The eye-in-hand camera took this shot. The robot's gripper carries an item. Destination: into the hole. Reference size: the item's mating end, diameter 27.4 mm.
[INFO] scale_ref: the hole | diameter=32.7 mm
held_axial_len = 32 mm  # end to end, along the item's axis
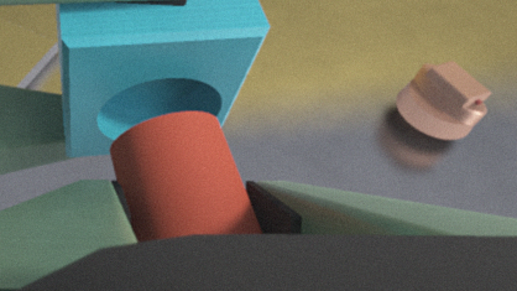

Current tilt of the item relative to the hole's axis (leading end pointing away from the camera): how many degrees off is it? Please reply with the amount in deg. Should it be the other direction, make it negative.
-5
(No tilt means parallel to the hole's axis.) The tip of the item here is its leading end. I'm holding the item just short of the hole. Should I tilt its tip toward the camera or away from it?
Away from the camera.
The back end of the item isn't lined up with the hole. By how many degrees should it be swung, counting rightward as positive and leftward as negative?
-5°
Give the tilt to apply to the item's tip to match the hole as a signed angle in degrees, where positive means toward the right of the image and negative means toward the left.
+5°
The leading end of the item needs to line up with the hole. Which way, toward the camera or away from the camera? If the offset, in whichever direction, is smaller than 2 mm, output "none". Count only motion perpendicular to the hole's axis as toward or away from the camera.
Away
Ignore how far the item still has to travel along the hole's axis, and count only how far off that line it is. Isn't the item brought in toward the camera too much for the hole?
Yes
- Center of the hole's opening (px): [159, 114]
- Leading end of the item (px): [164, 139]
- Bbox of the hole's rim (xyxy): [97, 77, 221, 144]
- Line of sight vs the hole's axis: 60°
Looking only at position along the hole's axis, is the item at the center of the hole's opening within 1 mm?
No
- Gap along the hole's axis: 8.7 mm
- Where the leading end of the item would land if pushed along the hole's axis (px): [157, 109]
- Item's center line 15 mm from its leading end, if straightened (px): [176, 198]
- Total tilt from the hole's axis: 7°
